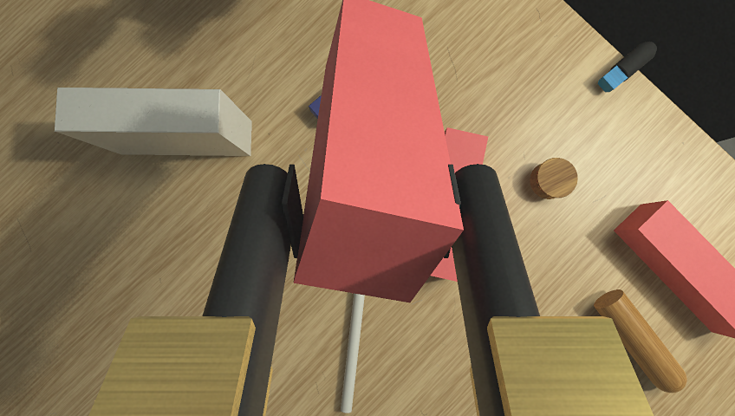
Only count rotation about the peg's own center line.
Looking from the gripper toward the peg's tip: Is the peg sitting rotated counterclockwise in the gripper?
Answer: no

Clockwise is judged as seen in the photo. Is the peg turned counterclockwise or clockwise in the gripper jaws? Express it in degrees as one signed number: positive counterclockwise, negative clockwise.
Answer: -17.6
